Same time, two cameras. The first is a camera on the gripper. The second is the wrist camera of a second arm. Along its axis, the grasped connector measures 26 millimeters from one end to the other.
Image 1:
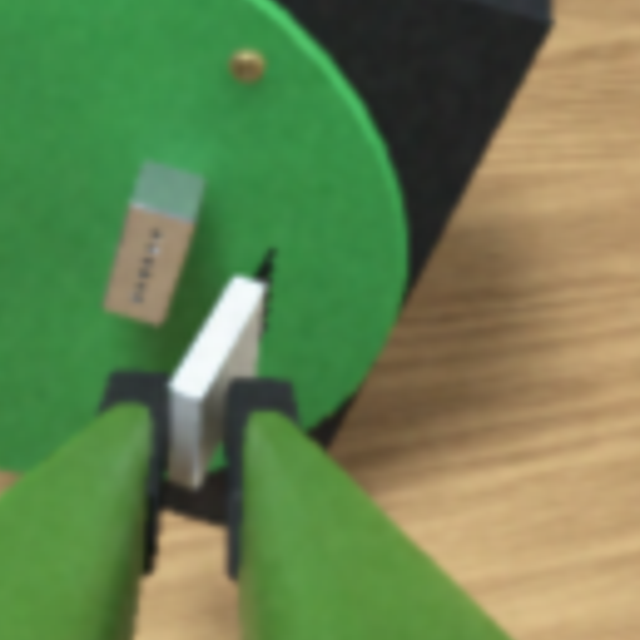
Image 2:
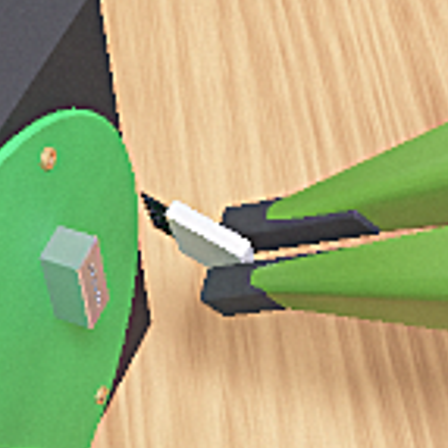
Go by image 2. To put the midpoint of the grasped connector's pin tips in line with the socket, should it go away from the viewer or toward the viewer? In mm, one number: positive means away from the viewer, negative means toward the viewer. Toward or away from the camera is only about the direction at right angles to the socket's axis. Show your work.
Image 2: tip at [147, 209], socket at [95, 284]
Image 1: tip at [268, 288], socket at [146, 268]
Let g be the gap along the axis, d the offset away from image 2's camera, and s the offset downward in image 2
s ≈ -17.4 mm
In image 2 it looks 5.1 mm out along the axis: 0.94 g + 0.34 d + 0.01 s = 5.1
In image 1 it looks 15.1 mm across the axis (right is positive): 0.53 d - 0.85 s = 15.1
Solving: g = 5.4 mm, d = 0.6 mm
So: -0.6

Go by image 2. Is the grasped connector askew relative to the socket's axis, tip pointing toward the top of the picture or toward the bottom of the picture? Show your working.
Tip at [147, 209]
20 mm back along its center line: [228, 255]
If it were straight, that would be at [240, 237]
The difference has a component of 21.3 px toward the bottom of the picture
At about 5.09 px/mm, that's 21.3 / 5.09 = 4.2 mm
Its rear end leans asin(4.2 / 20) = 12° that way, so its tip points toward the top of the picture
So: Up

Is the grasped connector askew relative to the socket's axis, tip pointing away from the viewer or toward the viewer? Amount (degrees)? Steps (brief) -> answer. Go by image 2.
If it were straight, the grasped connector would be seen about 71° from end-on
It's seen about 65° from end-on
Its rear end leans 71 - 65 = 6° toward the viewer, so its tip points away from the viewer
So: Away, 6°
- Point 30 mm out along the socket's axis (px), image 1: [91, 457]
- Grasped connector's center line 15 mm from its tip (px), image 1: [221, 372]
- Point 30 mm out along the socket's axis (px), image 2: [234, 328]
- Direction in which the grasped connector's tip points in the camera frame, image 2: [-0.83, -0.46, 0.31]
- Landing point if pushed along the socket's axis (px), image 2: [122, 201]
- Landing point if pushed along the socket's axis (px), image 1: [274, 257]
